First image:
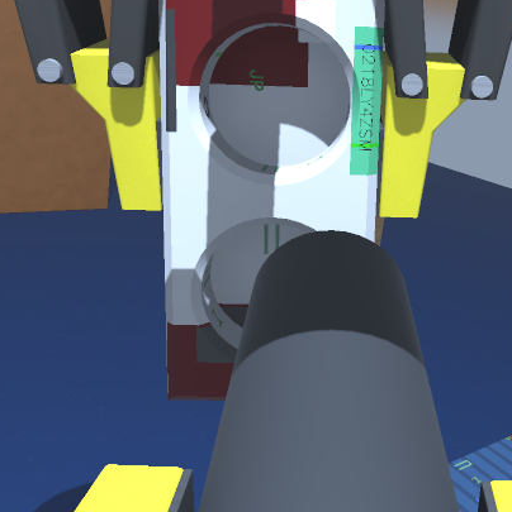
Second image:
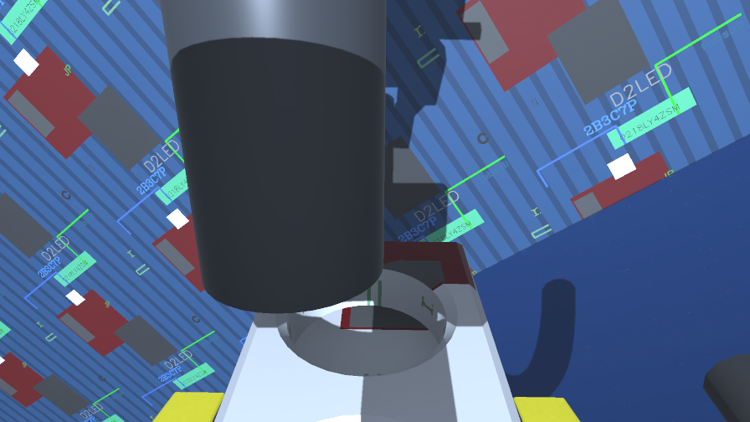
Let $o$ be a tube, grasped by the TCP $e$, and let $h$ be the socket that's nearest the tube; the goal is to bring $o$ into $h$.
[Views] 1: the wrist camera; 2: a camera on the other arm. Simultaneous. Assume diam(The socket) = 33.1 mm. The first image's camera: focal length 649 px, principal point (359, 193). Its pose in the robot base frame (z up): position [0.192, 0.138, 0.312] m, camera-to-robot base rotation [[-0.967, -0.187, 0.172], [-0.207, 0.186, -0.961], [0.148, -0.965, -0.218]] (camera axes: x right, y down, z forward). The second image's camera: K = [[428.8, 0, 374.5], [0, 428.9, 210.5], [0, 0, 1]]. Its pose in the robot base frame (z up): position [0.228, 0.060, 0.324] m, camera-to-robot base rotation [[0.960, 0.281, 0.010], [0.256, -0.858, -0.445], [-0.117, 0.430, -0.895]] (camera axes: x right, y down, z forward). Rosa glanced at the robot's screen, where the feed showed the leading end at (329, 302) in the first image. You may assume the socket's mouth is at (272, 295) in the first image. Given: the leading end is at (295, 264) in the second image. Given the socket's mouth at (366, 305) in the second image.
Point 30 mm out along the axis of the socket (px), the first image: (257, 353)
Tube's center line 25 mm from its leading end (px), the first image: (329, 371)
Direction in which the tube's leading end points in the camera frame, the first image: [-0.04, -0.33, 0.94]
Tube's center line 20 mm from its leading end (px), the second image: (288, 159)
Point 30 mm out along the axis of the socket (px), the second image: (367, 169)
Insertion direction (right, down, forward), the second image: [-0.01, 0.89, 0.45]
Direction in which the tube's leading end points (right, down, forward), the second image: [0.00, 0.94, 0.34]
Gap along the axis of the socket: 12 mm
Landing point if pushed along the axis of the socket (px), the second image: (300, 315)
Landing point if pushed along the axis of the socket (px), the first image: (330, 282)

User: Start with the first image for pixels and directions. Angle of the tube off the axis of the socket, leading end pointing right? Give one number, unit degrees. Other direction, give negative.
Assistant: -1.2

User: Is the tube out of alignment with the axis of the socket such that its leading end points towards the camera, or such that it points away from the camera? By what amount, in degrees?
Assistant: 7.1° towards

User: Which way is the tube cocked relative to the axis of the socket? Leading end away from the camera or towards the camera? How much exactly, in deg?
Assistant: 7.1° towards

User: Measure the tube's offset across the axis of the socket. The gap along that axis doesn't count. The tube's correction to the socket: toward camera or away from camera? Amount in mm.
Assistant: Away from camera, 5 mm.

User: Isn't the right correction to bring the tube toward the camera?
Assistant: No

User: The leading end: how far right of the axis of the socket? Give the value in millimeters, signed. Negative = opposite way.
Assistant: +13

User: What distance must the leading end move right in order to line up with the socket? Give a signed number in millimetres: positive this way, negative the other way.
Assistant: -13
